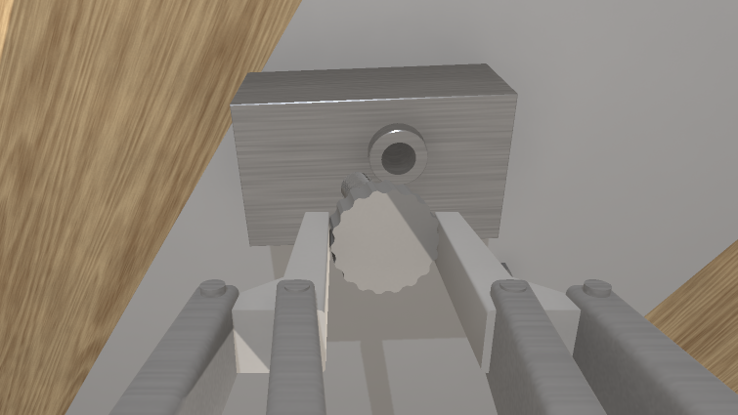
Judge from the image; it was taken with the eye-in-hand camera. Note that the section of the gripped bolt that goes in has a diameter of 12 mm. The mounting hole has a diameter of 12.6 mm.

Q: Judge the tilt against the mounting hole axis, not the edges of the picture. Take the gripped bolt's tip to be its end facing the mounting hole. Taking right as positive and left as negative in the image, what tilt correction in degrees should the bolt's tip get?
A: 7°

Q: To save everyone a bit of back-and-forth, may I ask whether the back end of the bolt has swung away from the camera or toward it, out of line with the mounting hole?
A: Toward

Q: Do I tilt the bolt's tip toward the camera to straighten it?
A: Yes.

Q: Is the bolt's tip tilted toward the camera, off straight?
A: No.

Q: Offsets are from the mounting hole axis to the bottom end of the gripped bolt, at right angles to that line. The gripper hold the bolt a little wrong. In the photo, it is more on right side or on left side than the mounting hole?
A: Left side

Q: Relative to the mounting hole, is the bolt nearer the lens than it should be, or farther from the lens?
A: Farther

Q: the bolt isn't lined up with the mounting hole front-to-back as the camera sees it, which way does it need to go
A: forward, toward the camera
